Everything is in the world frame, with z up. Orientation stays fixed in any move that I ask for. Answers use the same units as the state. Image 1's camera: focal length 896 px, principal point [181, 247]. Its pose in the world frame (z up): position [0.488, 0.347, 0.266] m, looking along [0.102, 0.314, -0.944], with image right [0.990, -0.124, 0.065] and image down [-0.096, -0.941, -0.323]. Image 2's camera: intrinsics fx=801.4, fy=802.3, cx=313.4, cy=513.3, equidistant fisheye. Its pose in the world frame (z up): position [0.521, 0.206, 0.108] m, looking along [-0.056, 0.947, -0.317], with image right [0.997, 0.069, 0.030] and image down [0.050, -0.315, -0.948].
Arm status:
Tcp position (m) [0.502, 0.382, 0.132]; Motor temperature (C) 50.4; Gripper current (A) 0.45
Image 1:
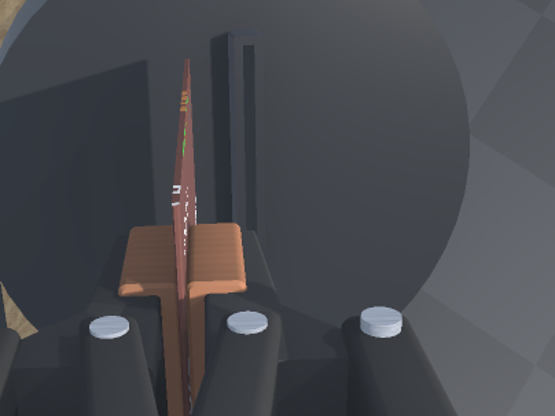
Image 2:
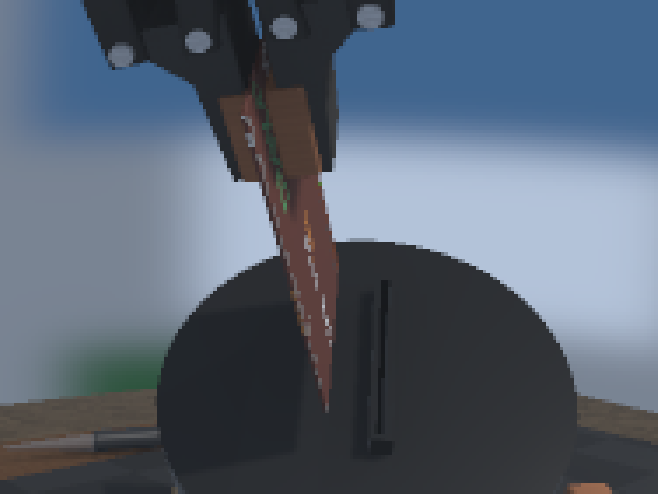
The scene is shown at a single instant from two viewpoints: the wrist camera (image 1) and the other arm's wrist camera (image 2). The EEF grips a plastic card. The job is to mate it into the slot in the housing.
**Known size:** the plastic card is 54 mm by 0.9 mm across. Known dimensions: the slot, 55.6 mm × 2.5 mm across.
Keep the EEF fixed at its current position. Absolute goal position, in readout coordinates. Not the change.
[0.502, 0.382, 0.132]
